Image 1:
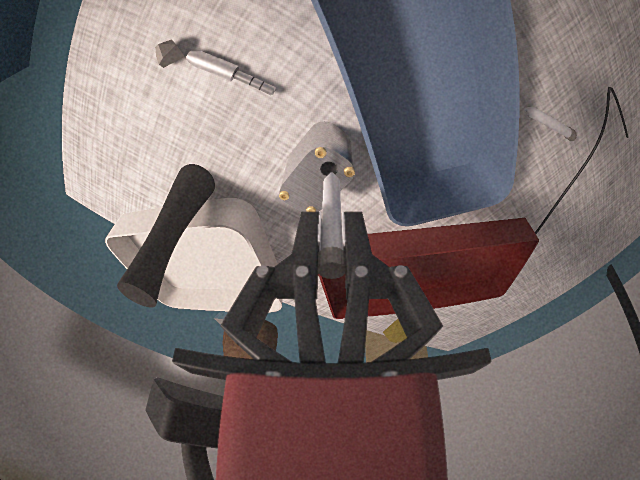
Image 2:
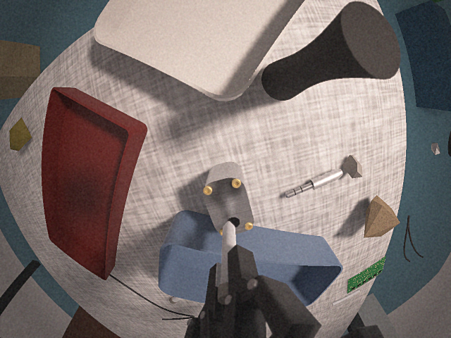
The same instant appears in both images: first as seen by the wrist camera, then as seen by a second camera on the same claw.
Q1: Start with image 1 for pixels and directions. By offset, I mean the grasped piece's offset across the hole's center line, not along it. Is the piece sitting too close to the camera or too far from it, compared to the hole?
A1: Too far

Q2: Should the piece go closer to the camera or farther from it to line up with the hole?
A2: Closer

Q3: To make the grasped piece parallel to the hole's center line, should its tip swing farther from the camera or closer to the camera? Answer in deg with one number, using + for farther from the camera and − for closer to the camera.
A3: 0
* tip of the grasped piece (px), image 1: [331, 174]
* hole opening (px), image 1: [328, 169]
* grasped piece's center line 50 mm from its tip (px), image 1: [331, 233]
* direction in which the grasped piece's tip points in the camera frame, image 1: [0.00, -0.73, 0.69]
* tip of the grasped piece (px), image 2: [228, 222]
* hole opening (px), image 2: [233, 222]
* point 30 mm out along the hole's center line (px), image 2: [234, 247]
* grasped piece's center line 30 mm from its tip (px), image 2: [229, 247]
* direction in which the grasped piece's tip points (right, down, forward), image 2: [-0.03, -0.29, 0.96]
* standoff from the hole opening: 0.2 mm
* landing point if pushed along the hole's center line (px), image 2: [228, 222]
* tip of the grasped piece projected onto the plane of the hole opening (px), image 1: [331, 173]

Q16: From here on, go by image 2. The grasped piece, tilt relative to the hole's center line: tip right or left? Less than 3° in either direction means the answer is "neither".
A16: neither
